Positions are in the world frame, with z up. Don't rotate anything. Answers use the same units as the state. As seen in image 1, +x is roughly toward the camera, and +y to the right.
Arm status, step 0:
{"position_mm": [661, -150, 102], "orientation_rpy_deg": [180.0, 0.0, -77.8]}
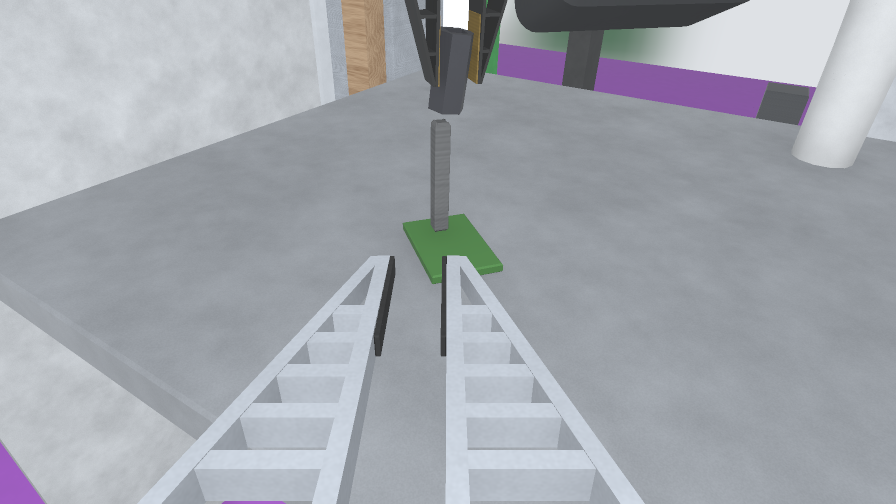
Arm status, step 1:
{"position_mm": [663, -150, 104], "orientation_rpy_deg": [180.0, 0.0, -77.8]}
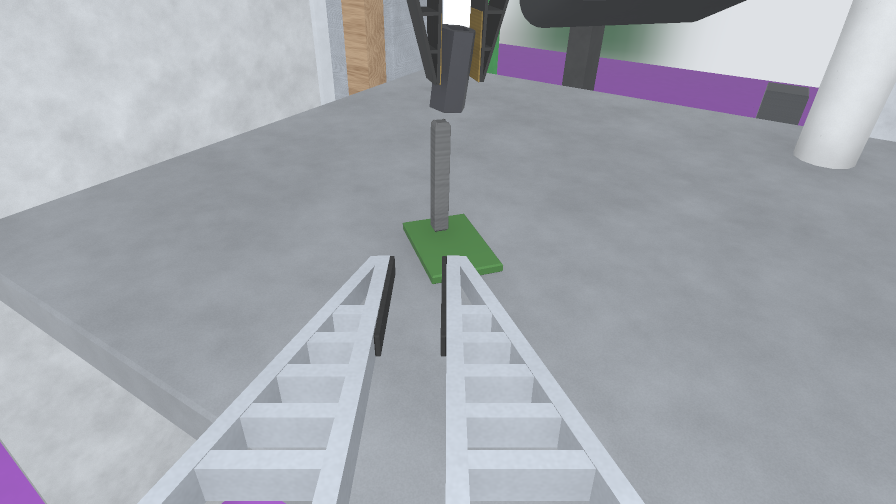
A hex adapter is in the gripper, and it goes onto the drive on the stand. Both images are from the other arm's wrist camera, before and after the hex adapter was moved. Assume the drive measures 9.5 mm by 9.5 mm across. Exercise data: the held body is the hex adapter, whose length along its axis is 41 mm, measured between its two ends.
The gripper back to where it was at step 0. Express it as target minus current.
[-2, 0, -2]

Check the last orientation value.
[180.0, 0.0, -77.8]
